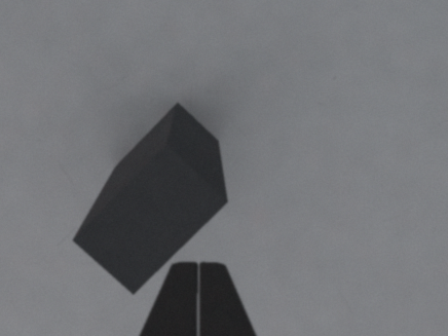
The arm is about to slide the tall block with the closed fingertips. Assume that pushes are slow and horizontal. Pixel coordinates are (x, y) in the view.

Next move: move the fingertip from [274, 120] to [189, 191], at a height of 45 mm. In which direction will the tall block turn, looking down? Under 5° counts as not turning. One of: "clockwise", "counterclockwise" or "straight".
clockwise
